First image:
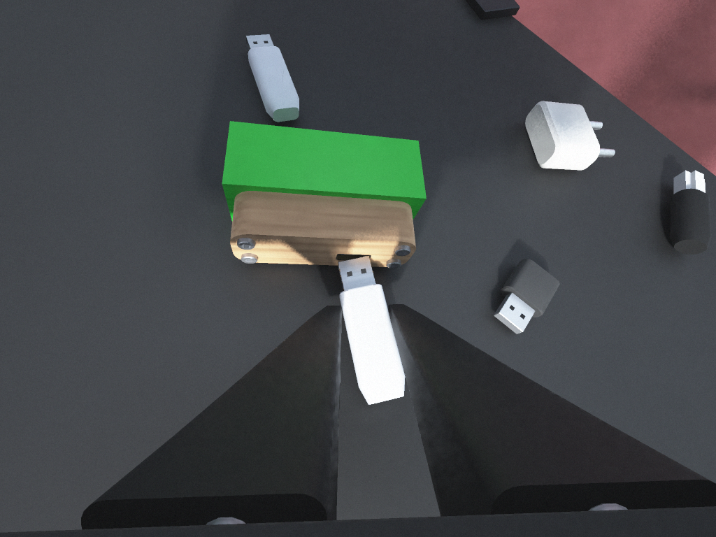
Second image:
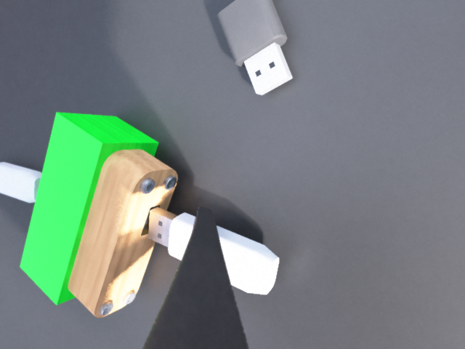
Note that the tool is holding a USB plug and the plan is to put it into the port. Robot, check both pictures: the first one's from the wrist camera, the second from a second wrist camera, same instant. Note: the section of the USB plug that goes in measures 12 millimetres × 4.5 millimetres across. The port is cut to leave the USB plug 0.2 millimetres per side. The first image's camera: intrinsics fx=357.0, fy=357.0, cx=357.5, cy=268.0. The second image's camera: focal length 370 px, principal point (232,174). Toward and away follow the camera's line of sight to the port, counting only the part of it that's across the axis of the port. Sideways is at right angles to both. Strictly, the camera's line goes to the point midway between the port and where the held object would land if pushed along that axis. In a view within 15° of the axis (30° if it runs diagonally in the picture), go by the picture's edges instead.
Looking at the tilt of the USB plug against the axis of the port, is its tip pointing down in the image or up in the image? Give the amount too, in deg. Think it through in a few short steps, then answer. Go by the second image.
Tip at (152,222)
50 mm back along its center line: (269,274)
If it were straight, that would be at (258,301)
The difference has a component of 27.7 px up in the image
At about 3.13 px/mm, that's 27.7 / 3.13 = 8.8 mm
Its tail end leans asin(8.8 / 50) = 10° that way, so its tip points down in the image
Answer: down, 10°

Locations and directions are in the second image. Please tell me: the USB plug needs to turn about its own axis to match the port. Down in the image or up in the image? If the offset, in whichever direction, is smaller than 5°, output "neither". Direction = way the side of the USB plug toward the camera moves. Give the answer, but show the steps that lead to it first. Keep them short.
Across its tip, its midline runs from (151,235) to (153,208)
Matched to the port, that would run from (150,236) to (155,207)
So it's rolled about 9° down in the image
Answer: up
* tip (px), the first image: (353,260)
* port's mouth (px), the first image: (353,257)
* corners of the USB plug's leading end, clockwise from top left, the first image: (337,261), (368,255), (368,259), (337,265)
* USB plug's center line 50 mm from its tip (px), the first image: (385,396)
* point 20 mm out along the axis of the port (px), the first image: (355,307)
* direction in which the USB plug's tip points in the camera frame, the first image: [-0.22, -0.92, 0.31]
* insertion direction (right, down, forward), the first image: [-0.04, -0.92, 0.39]
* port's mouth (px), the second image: (150,220)
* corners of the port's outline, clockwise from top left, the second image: (150,207), (159,205), (149,232), (141,235)
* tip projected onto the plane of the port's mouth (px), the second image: (150,220)
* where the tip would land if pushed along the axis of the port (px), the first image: (353,257)

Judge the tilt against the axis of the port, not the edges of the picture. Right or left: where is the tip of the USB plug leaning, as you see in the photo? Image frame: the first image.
left

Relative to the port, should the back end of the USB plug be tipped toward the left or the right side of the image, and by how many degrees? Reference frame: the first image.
Toward the left side, 10 degrees

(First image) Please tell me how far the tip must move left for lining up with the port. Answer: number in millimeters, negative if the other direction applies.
-0.1

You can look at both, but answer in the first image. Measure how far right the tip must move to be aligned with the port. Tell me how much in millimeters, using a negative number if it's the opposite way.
+0.1
